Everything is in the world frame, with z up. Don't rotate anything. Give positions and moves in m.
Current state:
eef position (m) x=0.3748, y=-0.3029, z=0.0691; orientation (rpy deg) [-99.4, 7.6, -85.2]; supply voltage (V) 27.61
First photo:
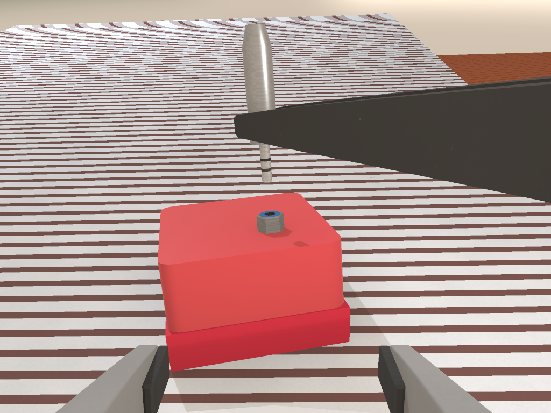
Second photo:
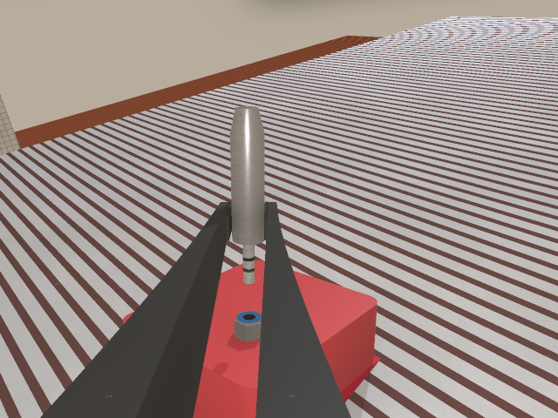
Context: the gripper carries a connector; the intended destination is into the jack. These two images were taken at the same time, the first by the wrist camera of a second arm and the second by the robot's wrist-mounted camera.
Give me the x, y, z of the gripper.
x=0.3748, y=-0.3029, z=0.0691
